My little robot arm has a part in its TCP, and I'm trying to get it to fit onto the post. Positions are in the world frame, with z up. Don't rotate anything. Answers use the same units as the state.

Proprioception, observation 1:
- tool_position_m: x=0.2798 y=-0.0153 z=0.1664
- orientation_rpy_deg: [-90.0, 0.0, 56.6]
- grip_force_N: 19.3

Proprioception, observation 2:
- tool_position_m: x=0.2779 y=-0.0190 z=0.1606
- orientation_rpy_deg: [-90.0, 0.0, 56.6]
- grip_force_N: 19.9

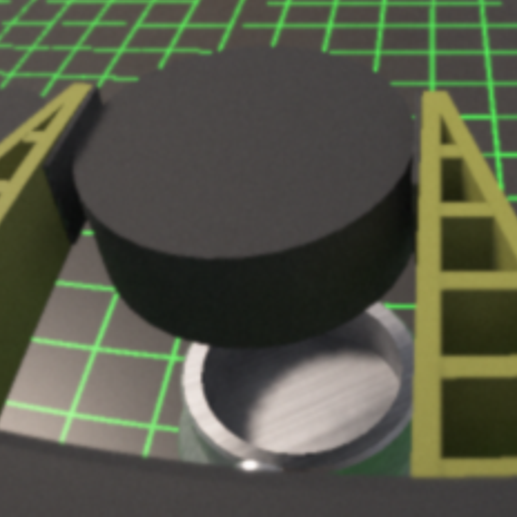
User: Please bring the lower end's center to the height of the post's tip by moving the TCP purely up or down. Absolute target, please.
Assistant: x=0.2779 y=-0.0190 z=0.1223
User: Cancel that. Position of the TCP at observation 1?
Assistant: x=0.2798 y=-0.0153 z=0.1664
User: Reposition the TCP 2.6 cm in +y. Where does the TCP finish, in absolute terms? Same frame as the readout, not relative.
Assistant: x=0.2779 y=0.0070 z=0.1606
